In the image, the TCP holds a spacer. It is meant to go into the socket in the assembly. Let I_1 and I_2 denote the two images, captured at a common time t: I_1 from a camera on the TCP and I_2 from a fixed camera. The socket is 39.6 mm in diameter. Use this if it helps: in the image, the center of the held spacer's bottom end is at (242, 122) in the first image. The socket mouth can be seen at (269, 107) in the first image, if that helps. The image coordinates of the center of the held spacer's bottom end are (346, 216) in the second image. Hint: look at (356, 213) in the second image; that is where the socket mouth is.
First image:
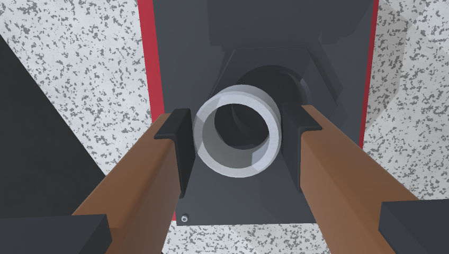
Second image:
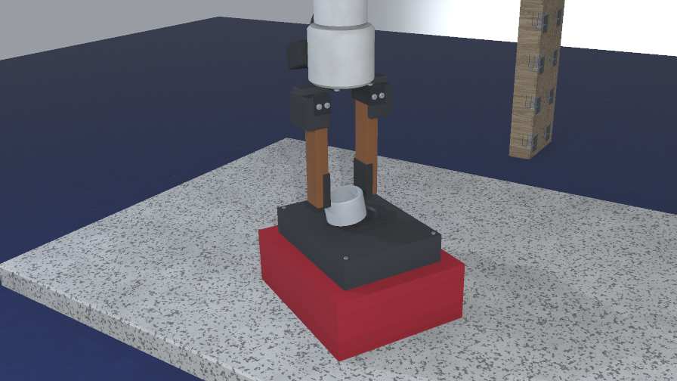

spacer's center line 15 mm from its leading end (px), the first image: (238, 130)
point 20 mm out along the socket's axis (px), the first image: (275, 117)
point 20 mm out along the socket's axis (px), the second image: (355, 195)
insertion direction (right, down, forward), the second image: [0.02, 0.92, 0.38]
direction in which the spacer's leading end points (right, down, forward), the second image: [0.18, 0.89, 0.42]
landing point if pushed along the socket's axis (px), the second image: (346, 219)
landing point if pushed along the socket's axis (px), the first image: (242, 121)

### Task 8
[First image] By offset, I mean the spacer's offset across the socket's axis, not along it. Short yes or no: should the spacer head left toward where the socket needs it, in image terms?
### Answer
No

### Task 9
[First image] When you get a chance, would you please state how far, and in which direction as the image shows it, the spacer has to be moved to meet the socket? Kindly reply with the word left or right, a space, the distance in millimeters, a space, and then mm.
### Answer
right 15.9 mm

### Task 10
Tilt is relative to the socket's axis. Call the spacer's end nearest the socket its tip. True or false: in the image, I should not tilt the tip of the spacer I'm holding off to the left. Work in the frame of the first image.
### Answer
False

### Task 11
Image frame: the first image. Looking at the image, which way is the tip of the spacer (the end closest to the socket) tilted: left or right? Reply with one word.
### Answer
right

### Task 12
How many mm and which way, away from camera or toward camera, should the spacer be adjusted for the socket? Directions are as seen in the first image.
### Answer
2.0 mm toward the camera.

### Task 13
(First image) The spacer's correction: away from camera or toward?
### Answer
Toward the camera.

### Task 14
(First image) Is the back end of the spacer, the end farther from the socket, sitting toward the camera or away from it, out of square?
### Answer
Toward the camera

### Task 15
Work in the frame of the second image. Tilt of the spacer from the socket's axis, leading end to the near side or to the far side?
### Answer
far side

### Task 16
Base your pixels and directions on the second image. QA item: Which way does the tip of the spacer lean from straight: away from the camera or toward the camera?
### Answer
The tip leans 3.0° away from the camera.
